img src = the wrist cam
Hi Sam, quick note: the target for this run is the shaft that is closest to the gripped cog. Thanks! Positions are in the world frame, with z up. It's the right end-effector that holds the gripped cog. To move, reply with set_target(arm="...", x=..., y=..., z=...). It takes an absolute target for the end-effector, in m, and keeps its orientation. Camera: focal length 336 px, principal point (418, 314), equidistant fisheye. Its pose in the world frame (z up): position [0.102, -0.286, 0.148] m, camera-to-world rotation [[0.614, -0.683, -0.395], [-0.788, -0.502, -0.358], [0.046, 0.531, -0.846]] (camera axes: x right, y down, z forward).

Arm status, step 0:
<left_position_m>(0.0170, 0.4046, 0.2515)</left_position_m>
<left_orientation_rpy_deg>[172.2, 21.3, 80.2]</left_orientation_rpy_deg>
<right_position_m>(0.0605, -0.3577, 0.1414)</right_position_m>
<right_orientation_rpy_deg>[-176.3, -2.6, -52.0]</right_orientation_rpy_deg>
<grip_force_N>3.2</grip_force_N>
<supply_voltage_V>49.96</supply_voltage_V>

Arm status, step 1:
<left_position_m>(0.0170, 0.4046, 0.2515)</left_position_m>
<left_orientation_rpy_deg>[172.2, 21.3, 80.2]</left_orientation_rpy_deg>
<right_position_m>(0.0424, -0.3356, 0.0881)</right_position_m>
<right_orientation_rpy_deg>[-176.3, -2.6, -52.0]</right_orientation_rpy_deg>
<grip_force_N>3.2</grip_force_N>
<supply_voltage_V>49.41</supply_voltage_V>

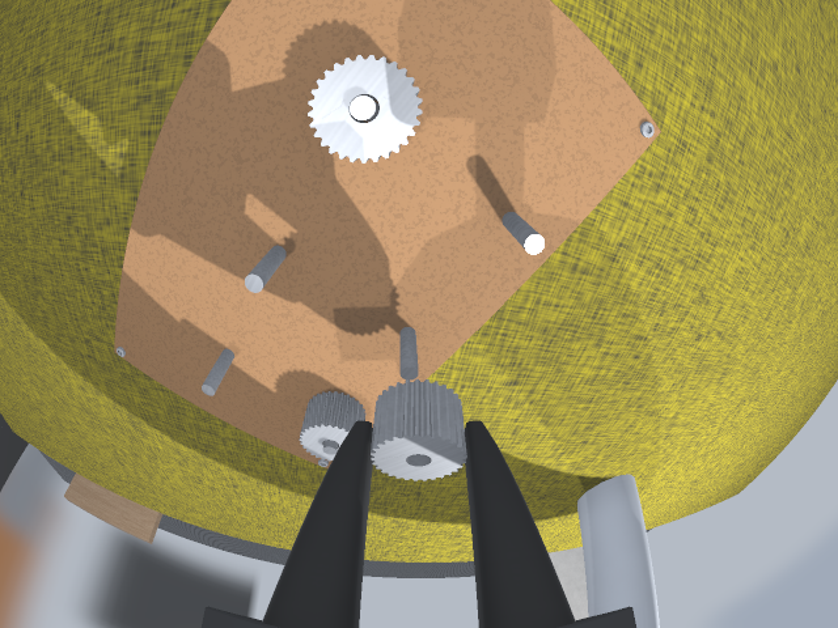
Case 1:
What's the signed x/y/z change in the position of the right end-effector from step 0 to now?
(-0.0181, 0.0221, -0.0533)

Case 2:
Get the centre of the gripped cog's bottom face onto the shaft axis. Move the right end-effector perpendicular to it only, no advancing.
set_target(arm="right", x=0.0466, y=-0.3291, z=0.0881)

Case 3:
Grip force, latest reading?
3.2 N
